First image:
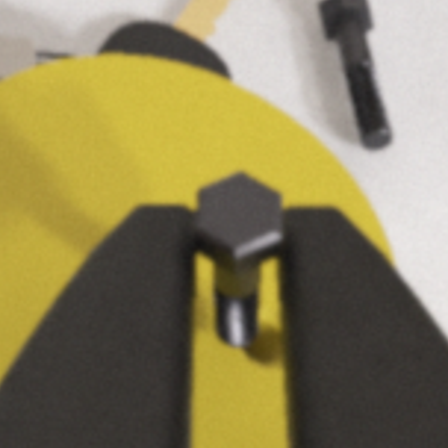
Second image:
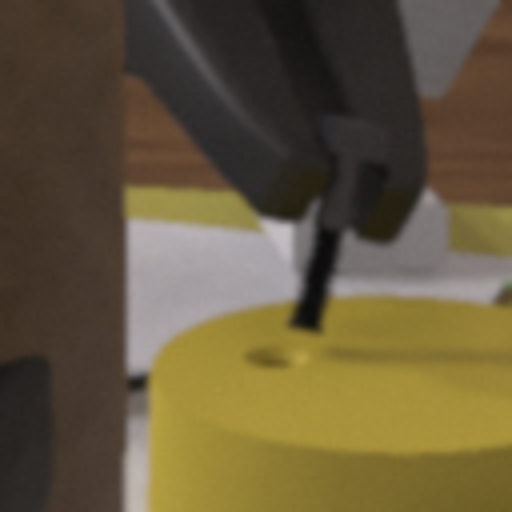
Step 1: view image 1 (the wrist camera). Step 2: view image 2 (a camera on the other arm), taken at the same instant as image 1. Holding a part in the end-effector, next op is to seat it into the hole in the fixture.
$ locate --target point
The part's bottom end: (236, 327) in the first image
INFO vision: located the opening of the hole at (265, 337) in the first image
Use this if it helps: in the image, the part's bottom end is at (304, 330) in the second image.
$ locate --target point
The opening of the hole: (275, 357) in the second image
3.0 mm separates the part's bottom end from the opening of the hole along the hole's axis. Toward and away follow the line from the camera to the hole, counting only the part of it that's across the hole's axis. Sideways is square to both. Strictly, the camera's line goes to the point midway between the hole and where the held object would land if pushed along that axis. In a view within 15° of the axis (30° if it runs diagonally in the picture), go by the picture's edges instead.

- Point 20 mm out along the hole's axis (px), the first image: (318, 257)
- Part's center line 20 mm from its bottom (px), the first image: (237, 258)
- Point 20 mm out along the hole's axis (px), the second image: (281, 224)
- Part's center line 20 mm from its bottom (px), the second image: (338, 198)
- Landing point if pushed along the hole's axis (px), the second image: (303, 350)
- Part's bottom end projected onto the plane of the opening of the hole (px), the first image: (229, 338)
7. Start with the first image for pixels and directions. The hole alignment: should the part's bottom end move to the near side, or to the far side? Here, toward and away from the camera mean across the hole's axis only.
Far side
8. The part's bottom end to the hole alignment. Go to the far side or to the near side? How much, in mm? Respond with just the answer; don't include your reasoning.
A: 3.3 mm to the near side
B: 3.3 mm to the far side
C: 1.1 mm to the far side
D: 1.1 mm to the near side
B
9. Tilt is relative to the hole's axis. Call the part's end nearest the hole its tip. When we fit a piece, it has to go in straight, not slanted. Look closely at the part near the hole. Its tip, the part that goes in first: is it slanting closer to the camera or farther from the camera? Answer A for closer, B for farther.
B
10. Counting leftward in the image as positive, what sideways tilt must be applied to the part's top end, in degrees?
-11°
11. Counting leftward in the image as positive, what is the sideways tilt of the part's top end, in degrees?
11°
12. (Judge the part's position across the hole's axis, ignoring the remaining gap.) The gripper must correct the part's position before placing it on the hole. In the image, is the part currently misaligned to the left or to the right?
To the left
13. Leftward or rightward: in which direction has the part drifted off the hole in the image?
Leftward
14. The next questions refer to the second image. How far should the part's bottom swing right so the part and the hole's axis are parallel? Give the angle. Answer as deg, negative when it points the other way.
12
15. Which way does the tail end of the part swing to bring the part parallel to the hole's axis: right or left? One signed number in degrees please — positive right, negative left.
-12
